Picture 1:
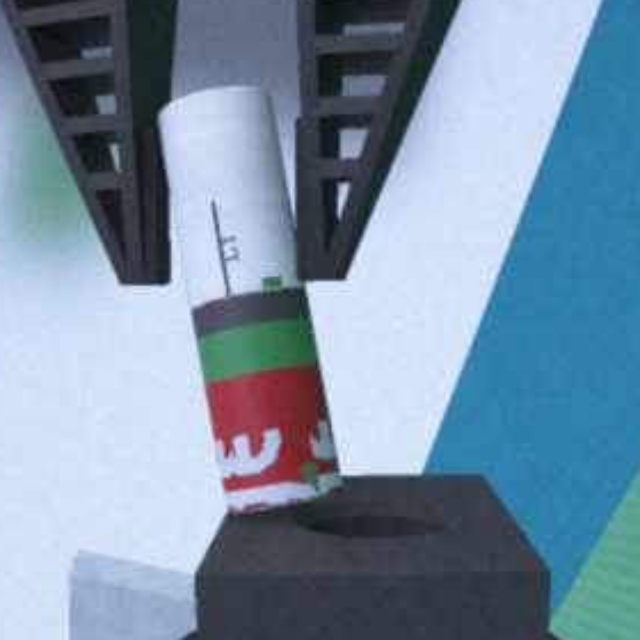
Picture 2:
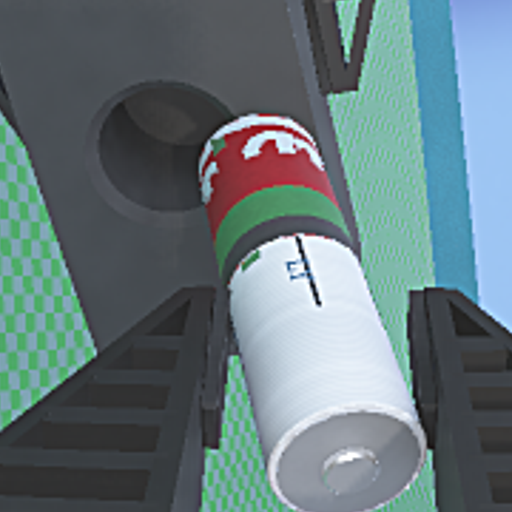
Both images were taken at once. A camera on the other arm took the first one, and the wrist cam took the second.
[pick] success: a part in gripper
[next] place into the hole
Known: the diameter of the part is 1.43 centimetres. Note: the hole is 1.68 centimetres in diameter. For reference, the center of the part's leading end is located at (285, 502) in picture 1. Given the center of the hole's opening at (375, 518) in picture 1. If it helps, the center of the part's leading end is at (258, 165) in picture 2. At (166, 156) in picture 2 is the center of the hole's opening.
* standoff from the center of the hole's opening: 0.2 cm
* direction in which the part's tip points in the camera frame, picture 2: [-0.19, -0.49, 0.85]
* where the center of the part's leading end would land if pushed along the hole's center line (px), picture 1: (286, 514)
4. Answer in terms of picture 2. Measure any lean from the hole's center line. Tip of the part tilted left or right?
Left
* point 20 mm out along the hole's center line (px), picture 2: (145, 241)
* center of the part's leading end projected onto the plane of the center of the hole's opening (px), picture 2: (258, 159)
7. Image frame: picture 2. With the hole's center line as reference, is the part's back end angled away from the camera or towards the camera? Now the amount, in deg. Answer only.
3.2 degrees away
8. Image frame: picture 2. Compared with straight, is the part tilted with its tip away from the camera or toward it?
It's tilted with its tip toward the camera.
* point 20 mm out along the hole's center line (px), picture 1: (374, 349)
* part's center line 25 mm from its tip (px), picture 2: (296, 294)
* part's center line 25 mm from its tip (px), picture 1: (248, 298)
